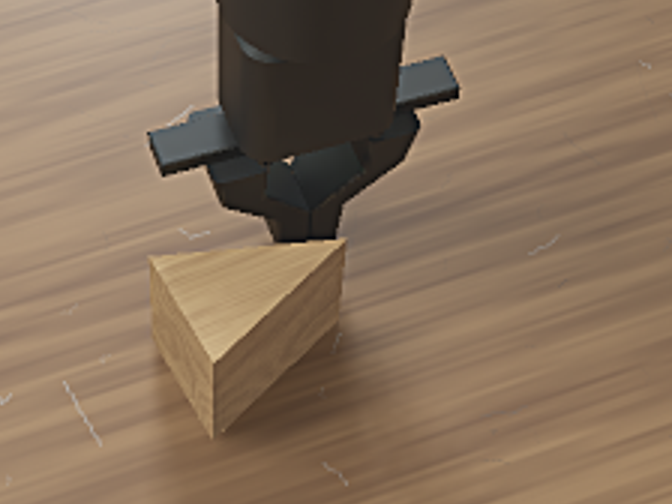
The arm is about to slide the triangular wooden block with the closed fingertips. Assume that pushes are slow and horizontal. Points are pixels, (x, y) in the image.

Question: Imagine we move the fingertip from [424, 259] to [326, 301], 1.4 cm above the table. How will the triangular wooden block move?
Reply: It slides along with almost no turn.
